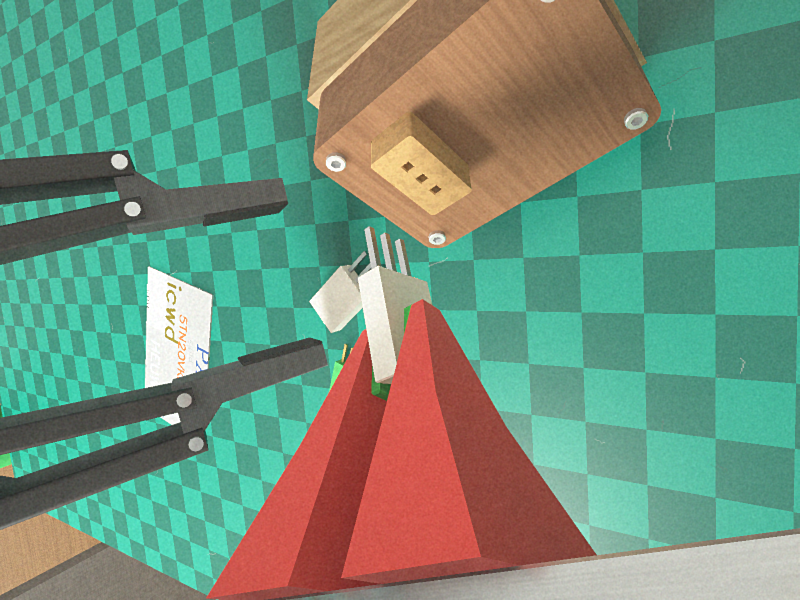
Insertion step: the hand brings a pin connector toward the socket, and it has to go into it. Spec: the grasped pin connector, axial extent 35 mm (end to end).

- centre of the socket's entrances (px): (422, 178)
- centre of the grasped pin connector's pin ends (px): (384, 235)
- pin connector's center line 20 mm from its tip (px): (400, 315)
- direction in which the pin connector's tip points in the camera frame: [-0.18, -0.91, 0.38]
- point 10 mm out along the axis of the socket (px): (424, 209)
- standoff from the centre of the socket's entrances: 14.9 mm
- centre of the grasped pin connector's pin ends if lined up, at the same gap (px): (425, 225)
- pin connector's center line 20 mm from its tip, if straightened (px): (384, 308)
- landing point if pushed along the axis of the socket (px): (384, 189)
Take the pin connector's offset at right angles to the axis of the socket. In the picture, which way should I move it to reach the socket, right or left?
right
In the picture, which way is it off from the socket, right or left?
left
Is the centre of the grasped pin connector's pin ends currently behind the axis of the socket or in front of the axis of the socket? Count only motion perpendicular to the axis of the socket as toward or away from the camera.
behind
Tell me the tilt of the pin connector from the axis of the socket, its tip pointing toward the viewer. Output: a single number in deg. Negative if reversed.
+12
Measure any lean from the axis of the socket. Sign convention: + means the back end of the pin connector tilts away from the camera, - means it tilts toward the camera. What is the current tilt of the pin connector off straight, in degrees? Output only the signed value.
+12
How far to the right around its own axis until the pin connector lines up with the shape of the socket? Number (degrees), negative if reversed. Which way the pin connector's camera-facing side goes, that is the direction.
0
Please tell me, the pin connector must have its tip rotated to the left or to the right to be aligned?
To the right.
